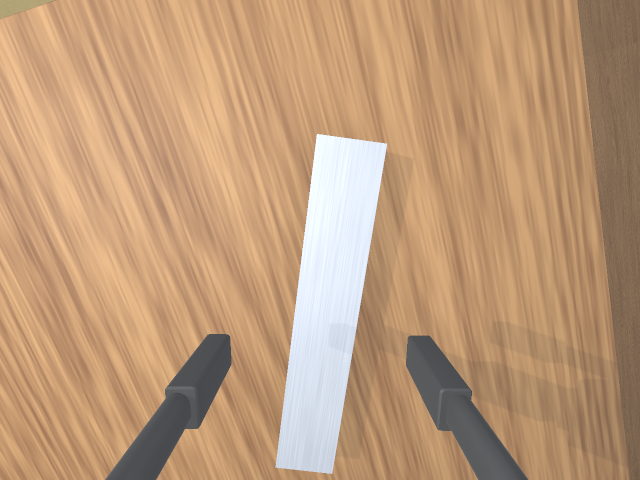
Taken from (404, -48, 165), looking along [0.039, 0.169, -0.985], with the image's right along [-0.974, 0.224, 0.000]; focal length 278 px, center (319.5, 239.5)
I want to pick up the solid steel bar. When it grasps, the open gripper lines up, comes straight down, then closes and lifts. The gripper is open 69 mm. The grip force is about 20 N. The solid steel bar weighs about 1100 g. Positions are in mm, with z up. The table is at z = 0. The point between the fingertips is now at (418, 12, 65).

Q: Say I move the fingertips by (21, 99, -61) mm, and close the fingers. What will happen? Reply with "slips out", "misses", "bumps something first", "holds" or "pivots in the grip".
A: pivots in the grip

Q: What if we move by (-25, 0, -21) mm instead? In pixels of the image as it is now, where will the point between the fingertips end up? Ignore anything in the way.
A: (371, 314)
